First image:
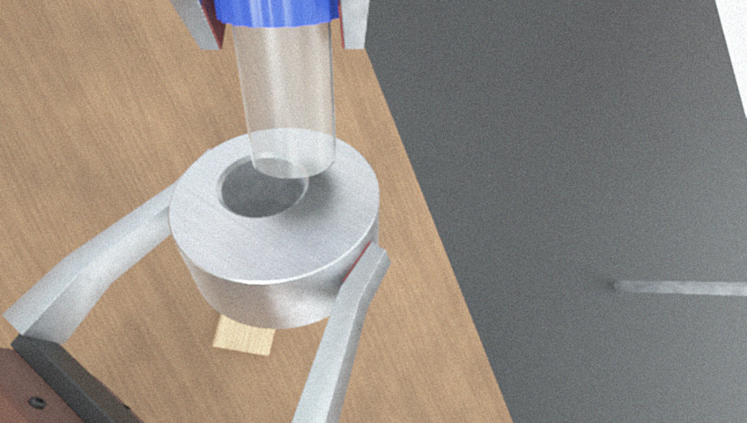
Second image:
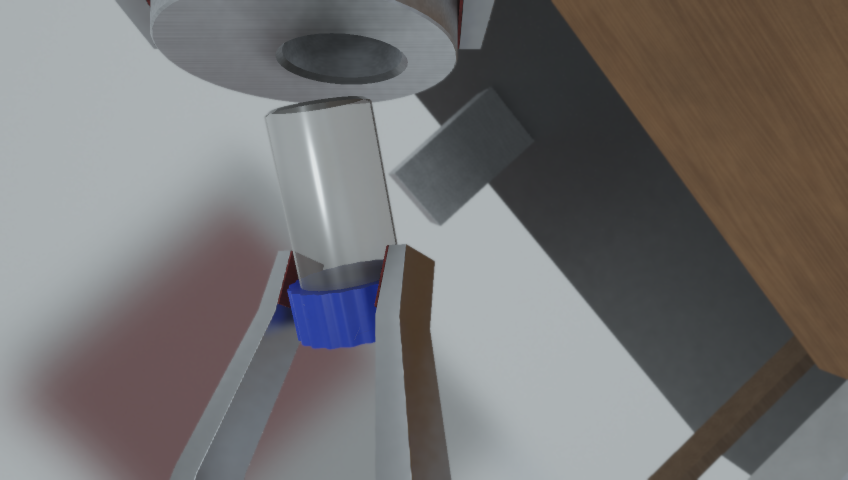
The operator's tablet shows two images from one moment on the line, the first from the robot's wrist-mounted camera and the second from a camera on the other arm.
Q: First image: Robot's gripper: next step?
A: Tilt the held part's tail end 4° left and 16° to the near side, pivoting on its tip. Shift the held part 12.3 mm left. Then slide it straight in.
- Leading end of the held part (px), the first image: (295, 160)
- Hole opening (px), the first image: (262, 183)
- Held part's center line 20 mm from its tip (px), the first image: (289, 103)
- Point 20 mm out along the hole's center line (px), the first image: (251, 138)
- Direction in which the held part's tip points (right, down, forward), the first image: [0.00, 0.84, 0.54]
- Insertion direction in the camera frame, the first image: [0.00, 0.65, 0.76]
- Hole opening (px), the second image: (342, 61)
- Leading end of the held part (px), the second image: (317, 105)
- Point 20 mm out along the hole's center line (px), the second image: (342, 142)
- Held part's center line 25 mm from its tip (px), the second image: (336, 199)
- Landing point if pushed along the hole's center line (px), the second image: (318, 75)
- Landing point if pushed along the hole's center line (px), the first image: (297, 176)
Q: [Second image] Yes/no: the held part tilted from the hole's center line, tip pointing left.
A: Yes
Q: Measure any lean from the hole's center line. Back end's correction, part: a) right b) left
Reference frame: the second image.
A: b
